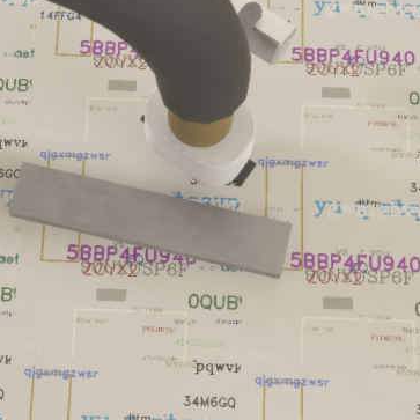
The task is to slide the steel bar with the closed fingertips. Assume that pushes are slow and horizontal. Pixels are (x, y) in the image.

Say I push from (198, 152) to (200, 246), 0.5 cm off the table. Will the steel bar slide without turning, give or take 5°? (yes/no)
no
